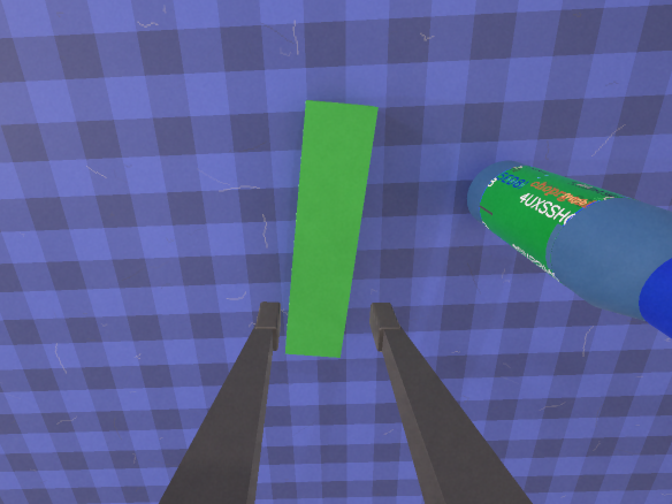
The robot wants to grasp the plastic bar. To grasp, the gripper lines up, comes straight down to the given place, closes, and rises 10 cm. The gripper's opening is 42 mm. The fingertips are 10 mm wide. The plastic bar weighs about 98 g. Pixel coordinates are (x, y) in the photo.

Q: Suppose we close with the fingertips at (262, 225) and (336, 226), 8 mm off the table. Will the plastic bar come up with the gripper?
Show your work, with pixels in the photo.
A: Way in: a finger hits the plastic bar at (341, 226).
Answer: No
